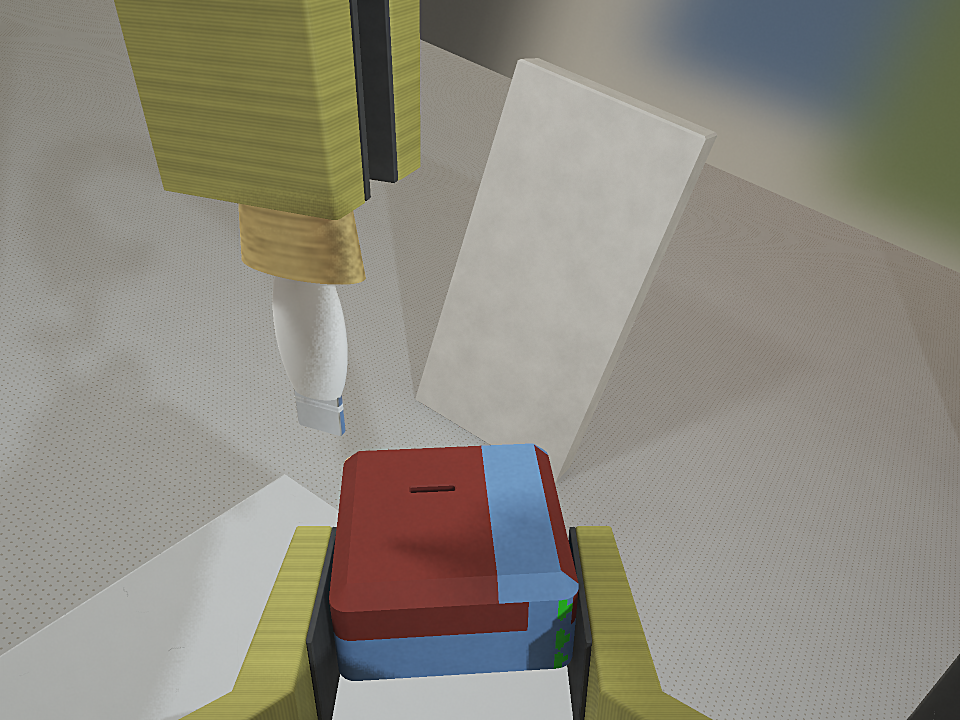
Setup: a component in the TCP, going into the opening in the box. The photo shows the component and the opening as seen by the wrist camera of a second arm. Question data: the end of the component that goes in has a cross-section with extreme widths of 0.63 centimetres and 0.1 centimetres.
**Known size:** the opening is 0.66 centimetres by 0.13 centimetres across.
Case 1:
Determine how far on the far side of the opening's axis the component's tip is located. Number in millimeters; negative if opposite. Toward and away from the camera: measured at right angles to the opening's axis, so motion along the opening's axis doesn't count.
-9
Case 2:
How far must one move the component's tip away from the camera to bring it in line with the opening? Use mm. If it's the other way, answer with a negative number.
+9
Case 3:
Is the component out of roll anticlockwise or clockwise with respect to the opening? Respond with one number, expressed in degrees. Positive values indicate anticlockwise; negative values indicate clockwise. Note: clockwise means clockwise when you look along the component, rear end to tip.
-28
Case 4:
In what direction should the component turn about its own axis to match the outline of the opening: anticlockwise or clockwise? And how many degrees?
anticlockwise, 28 deg
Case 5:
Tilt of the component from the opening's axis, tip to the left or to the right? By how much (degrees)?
0 deg
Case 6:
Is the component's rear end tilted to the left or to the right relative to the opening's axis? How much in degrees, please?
0 deg
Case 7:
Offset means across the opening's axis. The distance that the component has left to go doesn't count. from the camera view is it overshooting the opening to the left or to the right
to the left
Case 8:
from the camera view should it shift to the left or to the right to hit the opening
to the right
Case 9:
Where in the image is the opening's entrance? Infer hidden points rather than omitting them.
(432,488)
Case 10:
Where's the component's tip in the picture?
(322,428)
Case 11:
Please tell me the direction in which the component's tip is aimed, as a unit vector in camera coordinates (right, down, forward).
[0.00, 0.85, 0.52]
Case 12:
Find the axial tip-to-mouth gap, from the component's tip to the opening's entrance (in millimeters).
19 mm
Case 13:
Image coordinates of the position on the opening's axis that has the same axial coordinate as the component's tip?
(428,380)
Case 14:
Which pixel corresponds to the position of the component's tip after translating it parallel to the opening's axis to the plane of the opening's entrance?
(335,540)
